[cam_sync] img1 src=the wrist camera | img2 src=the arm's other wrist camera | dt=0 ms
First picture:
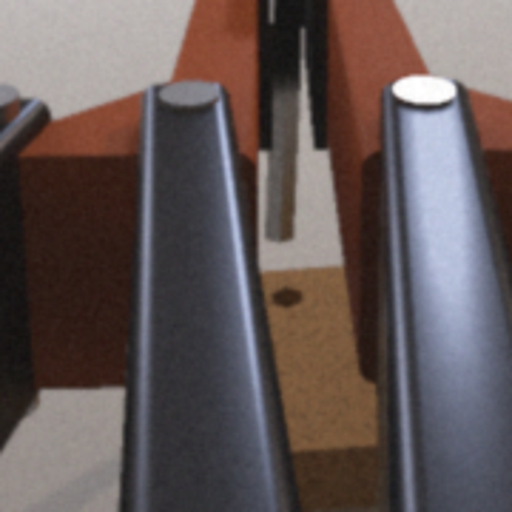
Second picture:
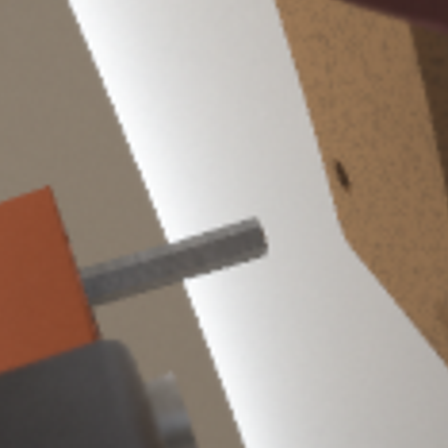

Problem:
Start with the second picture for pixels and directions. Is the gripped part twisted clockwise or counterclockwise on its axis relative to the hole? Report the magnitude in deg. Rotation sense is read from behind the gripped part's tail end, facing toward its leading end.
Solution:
Can't tell exactly from this view: somewhere between 8° clockwise and 21° counterclockwise. A closer look or another angle would help.
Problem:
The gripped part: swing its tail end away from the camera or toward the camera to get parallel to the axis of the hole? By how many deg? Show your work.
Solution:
If it were straight, the gripped part would be seen about 82° from end-on
It's seen about 80° from end-on
Its tail end leans 82 - 80 = 2° toward the camera, so its leading end points away from the camera
Answer: Away, 2°
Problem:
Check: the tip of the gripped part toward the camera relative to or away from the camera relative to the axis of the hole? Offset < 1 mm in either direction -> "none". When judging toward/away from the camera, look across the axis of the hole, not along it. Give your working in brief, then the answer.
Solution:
The second picture: leading end at (262, 235), hole at (342, 176)
The first picture: leading end at (279, 236), hole at (287, 297)
Let g be the gap along the axis, d the offset away from the second picture's camera, and s the offset downward in the second picture
s ≈ 2.3 mm
In the second picture it looks 10.6 mm out along the axis: 0.97 g + 0.24 d = 10.6
In the first picture it looks -0.4 mm across the axis (right is positive): -0.51 d - 0.86 s = -0.4
Solving: g = 11.7 mm, d = -3.1 mm
Answer: Toward
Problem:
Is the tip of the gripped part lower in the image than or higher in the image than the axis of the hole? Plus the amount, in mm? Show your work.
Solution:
Leading end at (262, 235), hole at (342, 176)
Gap along the axis ≈ 11.7 mm
Pushed straight in, it lands at (356, 193)
Its miss has a component of 21.1 px down in the image
Scale that way ≈ 8.97 px/mm
Offset = 21.1 / 8.97 = 2.4 mm
Answer: Lower, 2.4 mm
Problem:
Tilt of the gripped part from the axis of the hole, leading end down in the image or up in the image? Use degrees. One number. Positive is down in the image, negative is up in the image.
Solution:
6
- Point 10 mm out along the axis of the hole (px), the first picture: (282, 232)
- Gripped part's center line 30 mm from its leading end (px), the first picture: (288, 18)
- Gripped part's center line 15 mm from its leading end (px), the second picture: (131, 275)
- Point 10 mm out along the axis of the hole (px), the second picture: (264, 211)
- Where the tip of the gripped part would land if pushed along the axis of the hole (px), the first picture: (285, 314)
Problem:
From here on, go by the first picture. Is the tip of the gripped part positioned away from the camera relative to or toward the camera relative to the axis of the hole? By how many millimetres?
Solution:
Toward, 3.9 mm
